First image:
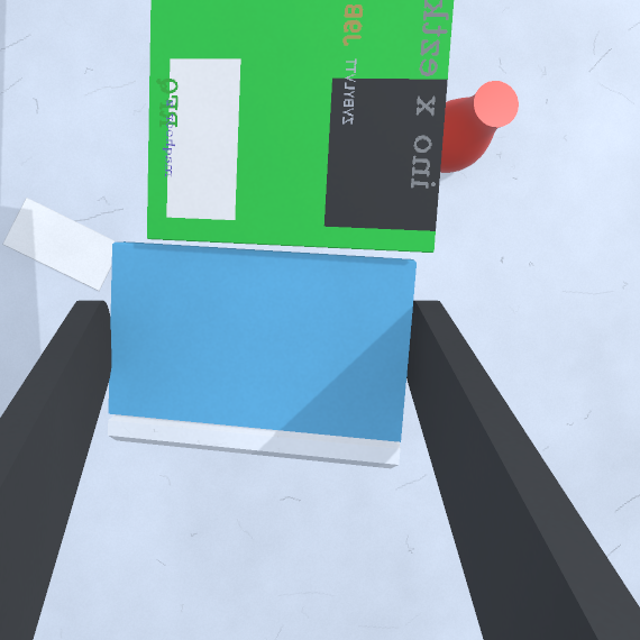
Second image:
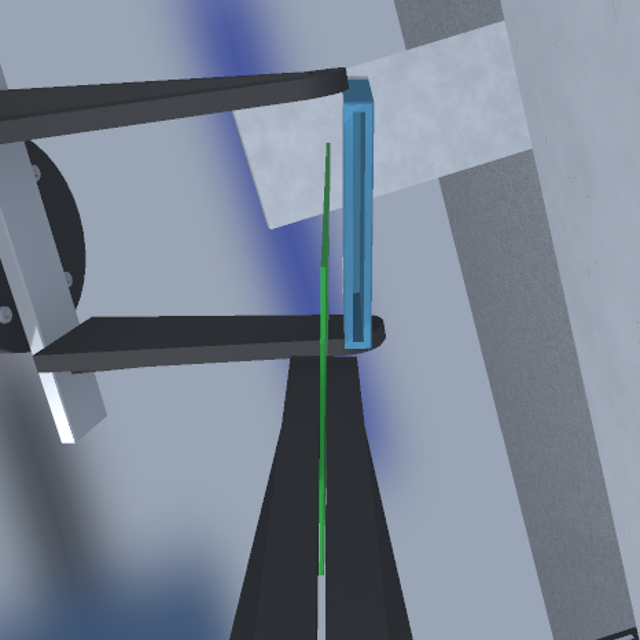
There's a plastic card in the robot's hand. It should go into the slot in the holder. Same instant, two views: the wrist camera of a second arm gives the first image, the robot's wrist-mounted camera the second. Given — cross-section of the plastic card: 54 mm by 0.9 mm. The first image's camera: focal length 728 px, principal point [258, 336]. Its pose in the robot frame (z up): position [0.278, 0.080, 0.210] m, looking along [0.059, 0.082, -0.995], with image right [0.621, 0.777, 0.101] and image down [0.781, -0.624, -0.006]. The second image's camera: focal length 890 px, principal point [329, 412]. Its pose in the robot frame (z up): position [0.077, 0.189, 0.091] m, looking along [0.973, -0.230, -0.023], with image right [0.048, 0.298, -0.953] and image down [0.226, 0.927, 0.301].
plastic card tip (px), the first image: [285, 245]
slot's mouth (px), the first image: [262, 250]
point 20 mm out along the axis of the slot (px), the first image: [268, 147]
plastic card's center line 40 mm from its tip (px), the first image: [296, 20]
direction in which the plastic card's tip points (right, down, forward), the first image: [-0.04, 0.99, 0.16]
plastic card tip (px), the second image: [327, 258]
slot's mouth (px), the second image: [358, 234]
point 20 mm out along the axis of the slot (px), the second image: [361, 262]
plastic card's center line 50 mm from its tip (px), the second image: [325, 342]
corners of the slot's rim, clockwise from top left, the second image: [352, 112], [365, 111], [363, 342], [352, 342]
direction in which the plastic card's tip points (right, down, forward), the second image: [0.01, -0.47, 0.88]
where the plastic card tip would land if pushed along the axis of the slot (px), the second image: [327, 256]
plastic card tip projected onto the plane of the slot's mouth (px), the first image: [285, 253]
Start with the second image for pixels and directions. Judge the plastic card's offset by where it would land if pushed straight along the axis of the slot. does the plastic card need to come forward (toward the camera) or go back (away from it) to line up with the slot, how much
forward, 5 mm
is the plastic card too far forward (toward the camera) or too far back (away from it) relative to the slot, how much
too far back, 5 mm
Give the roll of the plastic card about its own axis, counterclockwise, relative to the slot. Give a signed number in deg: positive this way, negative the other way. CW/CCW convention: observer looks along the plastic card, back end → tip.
-1
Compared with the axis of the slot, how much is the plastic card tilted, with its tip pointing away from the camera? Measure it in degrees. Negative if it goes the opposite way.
1
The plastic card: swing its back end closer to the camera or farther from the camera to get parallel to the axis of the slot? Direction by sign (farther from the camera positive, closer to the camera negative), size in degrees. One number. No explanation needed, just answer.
1
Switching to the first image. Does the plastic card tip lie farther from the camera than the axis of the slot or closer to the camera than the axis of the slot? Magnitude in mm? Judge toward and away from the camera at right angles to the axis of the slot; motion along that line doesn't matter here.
closer, 8 mm
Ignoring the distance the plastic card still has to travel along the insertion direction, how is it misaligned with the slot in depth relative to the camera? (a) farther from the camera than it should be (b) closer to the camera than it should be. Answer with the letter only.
b
